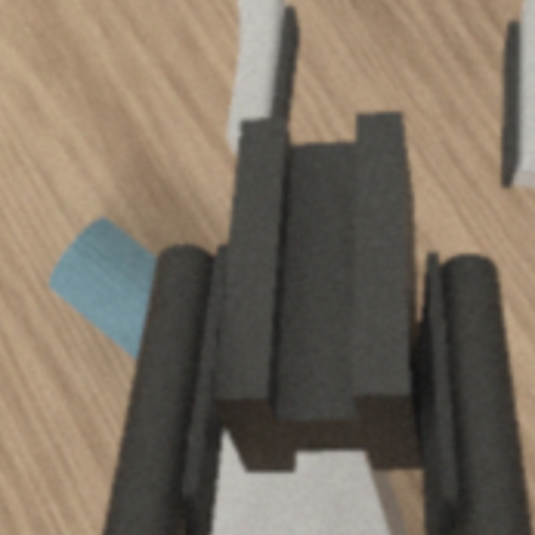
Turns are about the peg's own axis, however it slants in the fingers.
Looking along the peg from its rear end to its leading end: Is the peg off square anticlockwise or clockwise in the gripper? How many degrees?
anticlockwise, 8 deg
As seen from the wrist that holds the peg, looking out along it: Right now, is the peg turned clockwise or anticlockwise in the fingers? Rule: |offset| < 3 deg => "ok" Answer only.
anticlockwise
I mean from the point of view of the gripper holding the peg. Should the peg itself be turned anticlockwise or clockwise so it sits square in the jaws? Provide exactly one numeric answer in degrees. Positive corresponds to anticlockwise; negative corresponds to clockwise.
-8
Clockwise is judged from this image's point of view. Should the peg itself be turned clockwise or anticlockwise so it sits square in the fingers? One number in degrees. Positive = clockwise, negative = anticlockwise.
8
